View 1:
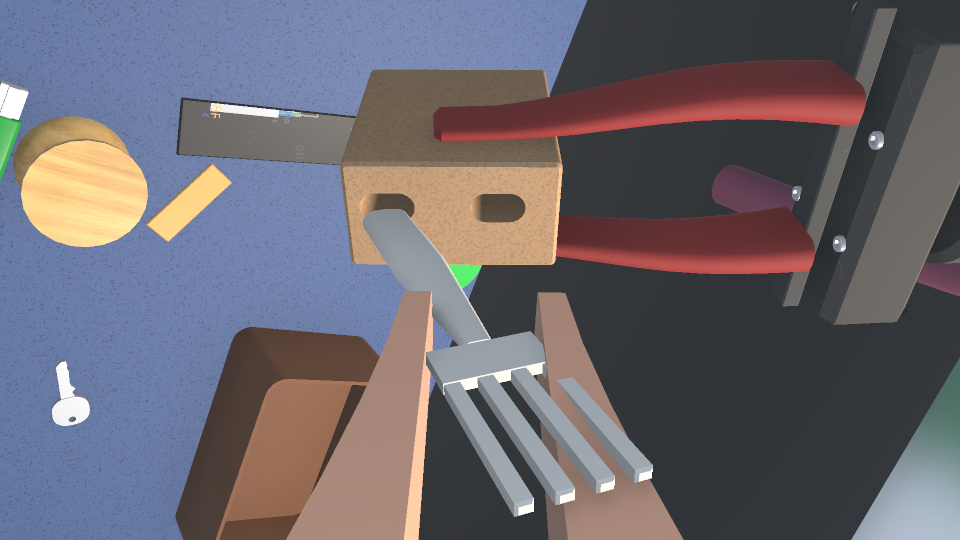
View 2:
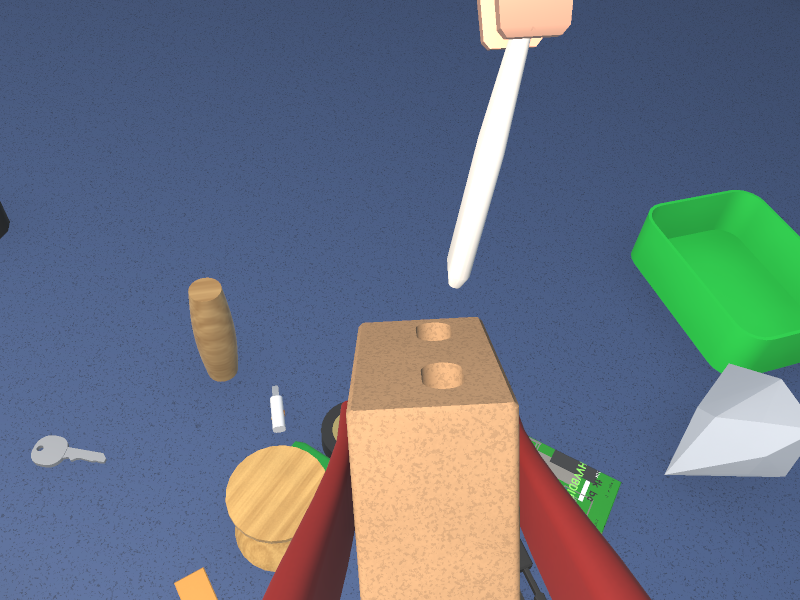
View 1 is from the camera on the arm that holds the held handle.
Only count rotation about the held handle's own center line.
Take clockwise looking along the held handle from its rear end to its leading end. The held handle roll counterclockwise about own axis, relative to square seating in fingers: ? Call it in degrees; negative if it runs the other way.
2.4
